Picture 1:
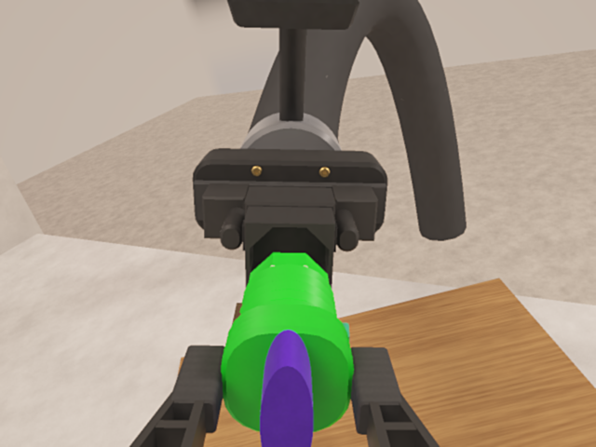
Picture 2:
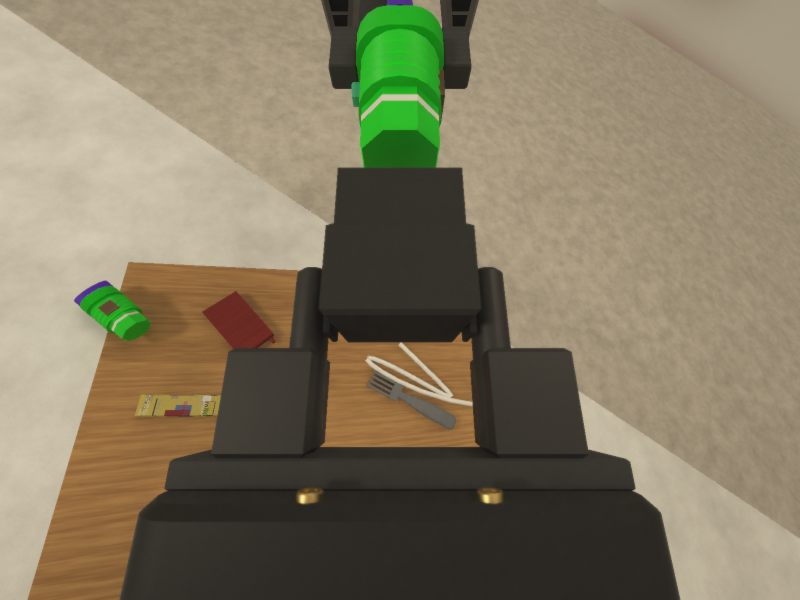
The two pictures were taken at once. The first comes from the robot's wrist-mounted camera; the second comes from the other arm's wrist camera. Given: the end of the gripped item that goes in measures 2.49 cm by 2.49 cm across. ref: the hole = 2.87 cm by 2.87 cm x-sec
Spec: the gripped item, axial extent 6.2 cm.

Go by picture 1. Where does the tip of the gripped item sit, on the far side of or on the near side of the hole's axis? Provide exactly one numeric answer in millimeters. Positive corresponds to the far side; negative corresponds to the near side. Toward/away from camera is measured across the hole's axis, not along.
0.0
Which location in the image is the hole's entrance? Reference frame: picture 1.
(289, 264)
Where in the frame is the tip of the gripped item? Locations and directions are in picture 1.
(288, 285)
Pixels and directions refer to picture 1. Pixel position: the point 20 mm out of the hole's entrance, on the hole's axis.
(288, 290)
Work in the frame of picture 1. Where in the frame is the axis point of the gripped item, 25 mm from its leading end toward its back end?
(288, 328)
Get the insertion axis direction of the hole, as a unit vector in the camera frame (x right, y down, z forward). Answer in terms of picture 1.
[-0.01, -0.36, 0.93]
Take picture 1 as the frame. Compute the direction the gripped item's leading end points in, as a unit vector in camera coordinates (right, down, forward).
[-0.01, -0.36, 0.93]
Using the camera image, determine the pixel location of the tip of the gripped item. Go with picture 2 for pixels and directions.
(399, 160)
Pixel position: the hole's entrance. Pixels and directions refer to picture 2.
(399, 203)
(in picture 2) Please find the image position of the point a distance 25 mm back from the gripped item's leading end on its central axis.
(399, 101)
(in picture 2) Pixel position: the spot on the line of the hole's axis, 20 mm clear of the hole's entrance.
(399, 151)
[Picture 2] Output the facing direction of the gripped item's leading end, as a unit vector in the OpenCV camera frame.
[0.00, 0.95, -0.31]
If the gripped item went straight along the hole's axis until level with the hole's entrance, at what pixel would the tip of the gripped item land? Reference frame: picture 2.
(399, 203)
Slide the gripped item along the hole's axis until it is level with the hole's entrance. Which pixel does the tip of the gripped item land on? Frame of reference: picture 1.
(289, 264)
